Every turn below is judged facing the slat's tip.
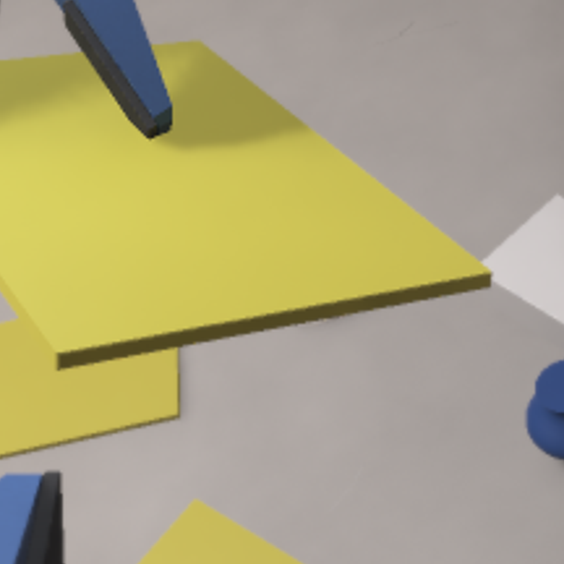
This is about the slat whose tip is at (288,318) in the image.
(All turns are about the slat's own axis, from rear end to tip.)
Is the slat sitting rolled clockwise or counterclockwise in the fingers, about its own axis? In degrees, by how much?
clockwise, 27°
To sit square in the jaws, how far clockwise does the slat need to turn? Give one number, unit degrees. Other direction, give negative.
-27
